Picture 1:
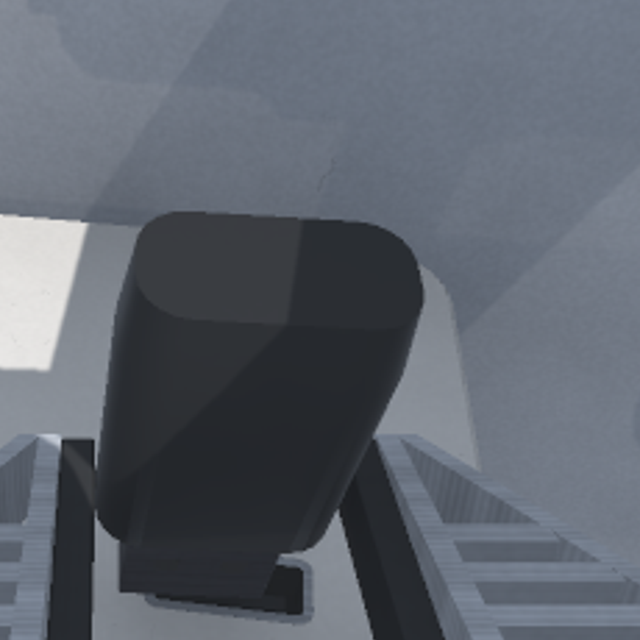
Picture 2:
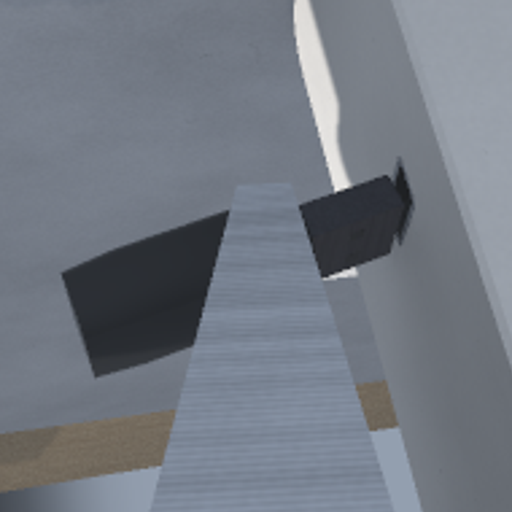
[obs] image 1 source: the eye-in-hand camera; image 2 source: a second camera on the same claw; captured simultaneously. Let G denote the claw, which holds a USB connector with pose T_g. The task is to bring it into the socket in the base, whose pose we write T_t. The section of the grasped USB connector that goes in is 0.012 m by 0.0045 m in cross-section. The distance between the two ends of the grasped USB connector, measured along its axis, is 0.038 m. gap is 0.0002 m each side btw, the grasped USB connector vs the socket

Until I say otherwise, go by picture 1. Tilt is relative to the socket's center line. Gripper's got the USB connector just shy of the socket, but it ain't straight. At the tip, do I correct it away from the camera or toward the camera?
Toward
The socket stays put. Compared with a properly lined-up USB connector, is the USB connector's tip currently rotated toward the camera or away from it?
The tip is rotated 10° away from the camera.
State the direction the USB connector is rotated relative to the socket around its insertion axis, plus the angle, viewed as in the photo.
counterclockwise, 7°
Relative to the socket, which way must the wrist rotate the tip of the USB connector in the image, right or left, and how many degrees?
Right, 5 degrees
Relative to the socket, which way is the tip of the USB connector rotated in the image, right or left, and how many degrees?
Left, 5 degrees
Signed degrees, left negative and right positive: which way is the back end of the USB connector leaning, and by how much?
+5°
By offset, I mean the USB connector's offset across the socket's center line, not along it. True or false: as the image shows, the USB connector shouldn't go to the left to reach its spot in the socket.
True
